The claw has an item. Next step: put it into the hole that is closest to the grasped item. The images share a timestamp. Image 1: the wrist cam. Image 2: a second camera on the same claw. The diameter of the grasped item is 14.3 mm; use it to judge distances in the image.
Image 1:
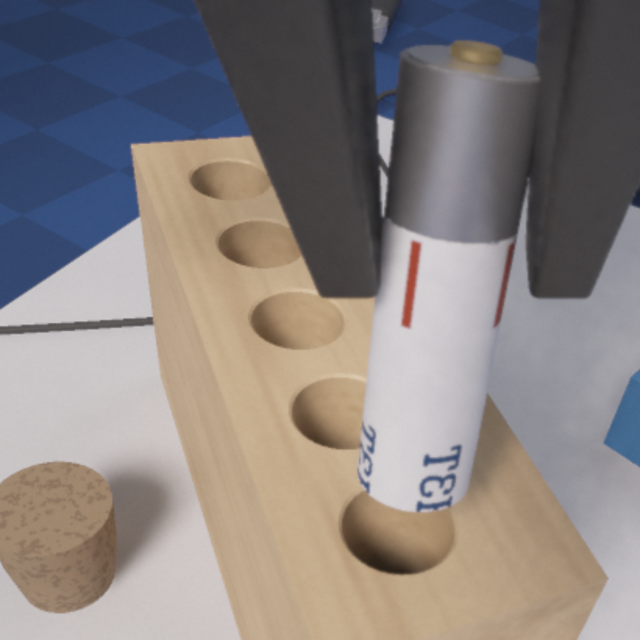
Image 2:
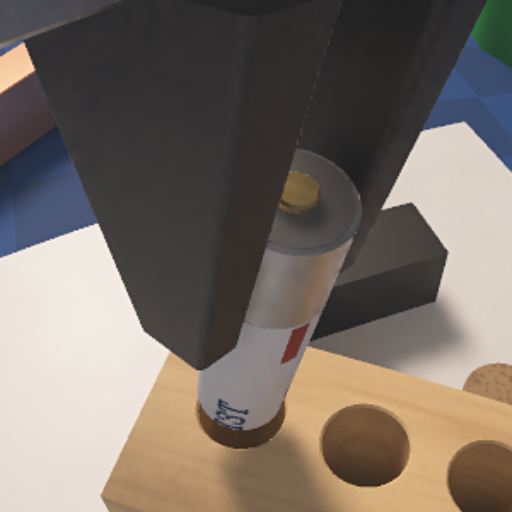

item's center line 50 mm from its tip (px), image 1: x=475, y=60
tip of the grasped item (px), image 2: x=240, y=389
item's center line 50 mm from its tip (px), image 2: x=294, y=196
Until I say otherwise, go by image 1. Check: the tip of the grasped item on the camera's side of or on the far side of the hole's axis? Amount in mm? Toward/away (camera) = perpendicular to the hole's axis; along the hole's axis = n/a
far side, 1.1 mm
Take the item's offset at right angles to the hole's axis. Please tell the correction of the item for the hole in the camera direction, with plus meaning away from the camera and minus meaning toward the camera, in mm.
-1.1 mm
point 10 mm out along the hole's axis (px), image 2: x=238, y=377
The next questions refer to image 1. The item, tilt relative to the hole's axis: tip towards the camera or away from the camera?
towards
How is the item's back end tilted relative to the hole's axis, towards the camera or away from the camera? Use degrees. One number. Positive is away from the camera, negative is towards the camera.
12
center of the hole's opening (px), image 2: x=241, y=408
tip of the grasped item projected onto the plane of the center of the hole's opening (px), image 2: x=242, y=415
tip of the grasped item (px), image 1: x=413, y=478
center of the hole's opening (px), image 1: x=399, y=524
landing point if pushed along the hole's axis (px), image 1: x=405, y=518
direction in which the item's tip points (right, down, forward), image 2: [-0.11, 0.34, 0.93]
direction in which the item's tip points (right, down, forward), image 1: [-0.13, 0.83, 0.54]
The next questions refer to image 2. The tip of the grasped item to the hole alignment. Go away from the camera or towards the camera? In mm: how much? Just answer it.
away, 1.3 mm
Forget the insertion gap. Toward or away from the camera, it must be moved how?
Away from the camera
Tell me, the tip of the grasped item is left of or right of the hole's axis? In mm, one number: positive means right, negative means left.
0.1
